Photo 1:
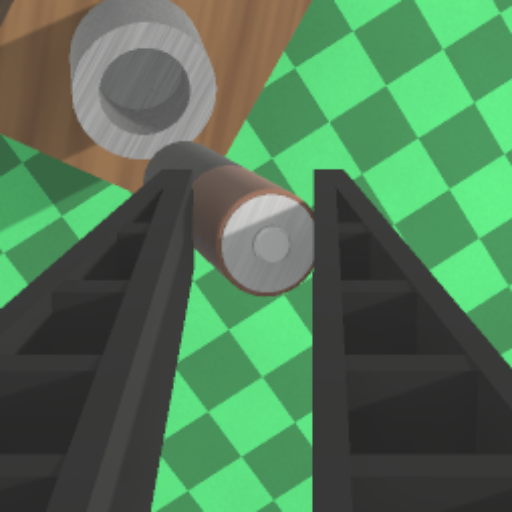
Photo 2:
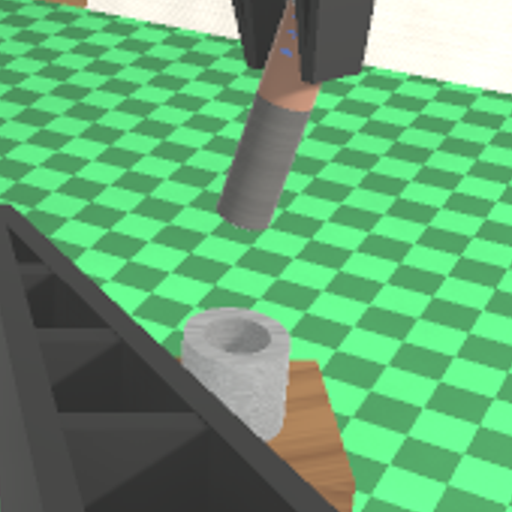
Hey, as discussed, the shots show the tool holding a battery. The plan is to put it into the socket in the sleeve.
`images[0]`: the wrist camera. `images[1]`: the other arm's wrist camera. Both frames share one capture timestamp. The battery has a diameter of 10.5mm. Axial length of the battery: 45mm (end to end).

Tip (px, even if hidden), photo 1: [183, 181]
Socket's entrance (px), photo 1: [144, 91]
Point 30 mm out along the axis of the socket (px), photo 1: [161, 162]
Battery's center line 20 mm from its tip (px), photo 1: [216, 205]
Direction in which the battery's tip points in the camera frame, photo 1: [-0.28, -0.05, 0.96]
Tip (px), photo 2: [242, 217]
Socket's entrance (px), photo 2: [236, 335]
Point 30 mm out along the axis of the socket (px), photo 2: [247, 203]
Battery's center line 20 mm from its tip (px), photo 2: [275, 124]
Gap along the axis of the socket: 28.9 mm
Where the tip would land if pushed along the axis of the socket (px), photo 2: [232, 346]
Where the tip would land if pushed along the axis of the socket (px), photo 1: [164, 111]
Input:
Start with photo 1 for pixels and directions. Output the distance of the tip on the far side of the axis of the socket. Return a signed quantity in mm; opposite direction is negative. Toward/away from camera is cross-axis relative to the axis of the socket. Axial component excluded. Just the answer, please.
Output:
+3.7
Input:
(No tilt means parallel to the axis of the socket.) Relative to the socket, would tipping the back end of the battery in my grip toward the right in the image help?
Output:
No
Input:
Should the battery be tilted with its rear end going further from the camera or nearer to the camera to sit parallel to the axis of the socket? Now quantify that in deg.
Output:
11.5 degrees further
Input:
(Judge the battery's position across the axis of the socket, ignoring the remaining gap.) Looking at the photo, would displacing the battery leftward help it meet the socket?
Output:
Yes
